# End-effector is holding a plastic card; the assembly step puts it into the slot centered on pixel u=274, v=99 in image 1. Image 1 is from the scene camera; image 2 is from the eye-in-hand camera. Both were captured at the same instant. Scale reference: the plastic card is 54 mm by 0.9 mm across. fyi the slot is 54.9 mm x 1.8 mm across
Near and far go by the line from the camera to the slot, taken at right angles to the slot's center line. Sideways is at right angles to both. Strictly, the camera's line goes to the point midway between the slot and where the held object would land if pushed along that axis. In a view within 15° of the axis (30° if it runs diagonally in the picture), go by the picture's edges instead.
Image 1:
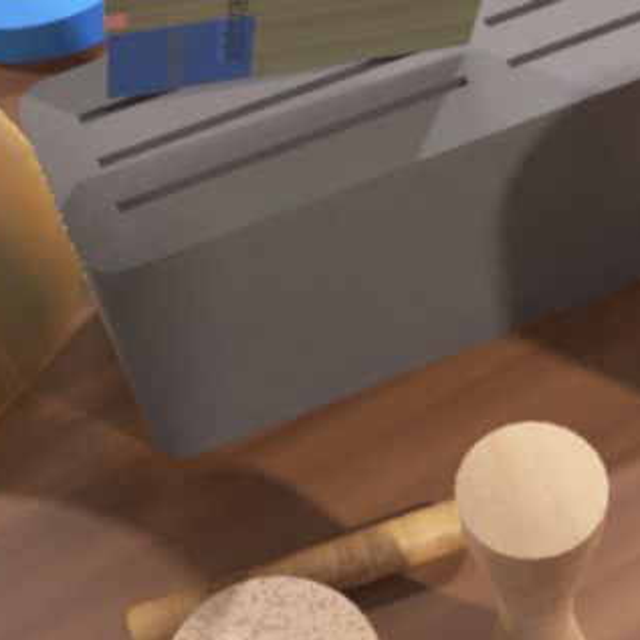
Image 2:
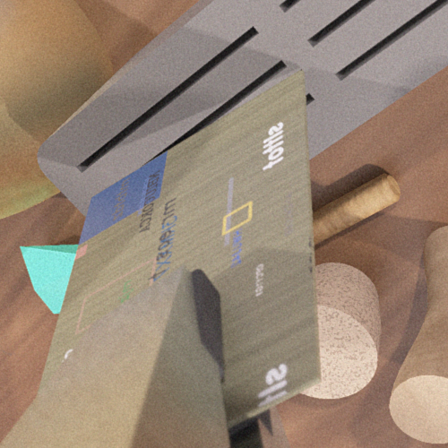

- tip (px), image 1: (292, 69)
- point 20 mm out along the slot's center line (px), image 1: (254, 8)
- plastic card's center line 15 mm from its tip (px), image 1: (300, 14)
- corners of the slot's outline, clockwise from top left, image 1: (99, 157), (438, 35), (442, 44), (103, 166)
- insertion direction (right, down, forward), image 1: [-0.01, 0.45, 0.89]
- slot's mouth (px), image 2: (189, 134)
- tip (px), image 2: (194, 136)
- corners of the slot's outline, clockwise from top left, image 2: (104, 194), (279, 61), (285, 68), (110, 200)
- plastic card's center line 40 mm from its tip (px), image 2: (178, 254)
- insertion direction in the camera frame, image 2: [0.20, -0.48, 0.85]
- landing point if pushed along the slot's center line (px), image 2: (201, 126)
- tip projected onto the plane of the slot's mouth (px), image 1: (296, 91)
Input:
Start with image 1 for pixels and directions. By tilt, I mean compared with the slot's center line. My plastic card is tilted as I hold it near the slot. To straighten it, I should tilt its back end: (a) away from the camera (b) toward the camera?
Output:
a
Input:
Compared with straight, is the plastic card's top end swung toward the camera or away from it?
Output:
The top end is swung toward the camera.
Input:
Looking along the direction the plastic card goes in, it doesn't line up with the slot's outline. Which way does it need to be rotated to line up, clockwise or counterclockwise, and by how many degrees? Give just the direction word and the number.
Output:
counterclockwise 7.6
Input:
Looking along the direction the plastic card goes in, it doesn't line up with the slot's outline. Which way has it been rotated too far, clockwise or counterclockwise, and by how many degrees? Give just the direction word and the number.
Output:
clockwise 7.6
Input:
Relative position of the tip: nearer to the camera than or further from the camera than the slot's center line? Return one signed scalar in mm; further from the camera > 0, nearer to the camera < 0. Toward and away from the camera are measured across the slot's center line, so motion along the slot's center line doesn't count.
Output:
0.7
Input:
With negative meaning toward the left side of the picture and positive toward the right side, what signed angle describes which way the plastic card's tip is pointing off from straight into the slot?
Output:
-9.5°
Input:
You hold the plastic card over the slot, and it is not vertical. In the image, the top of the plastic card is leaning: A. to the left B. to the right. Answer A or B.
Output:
B
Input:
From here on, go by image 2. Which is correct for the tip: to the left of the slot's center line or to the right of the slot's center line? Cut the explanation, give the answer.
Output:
right
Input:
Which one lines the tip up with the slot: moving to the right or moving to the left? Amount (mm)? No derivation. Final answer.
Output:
left, 0.9 mm
